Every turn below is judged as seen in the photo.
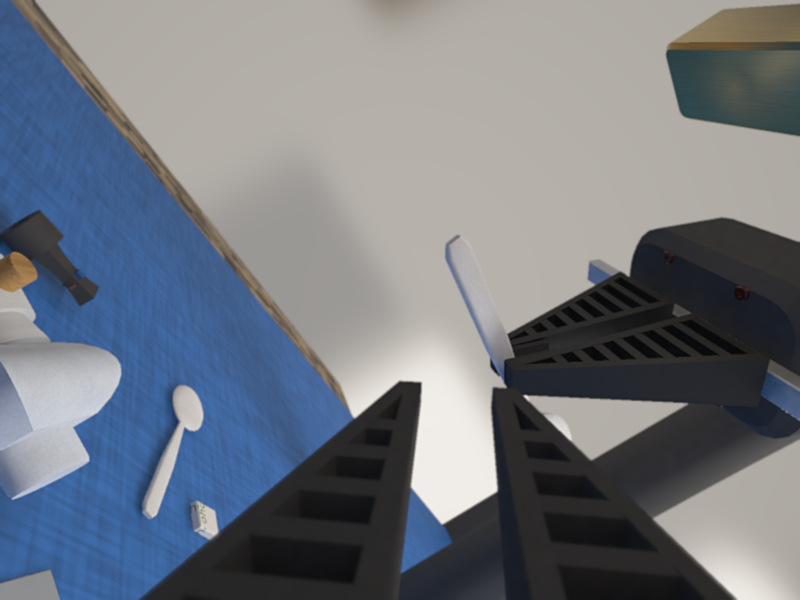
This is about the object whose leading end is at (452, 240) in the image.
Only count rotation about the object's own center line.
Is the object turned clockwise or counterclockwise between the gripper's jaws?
counterclockwise
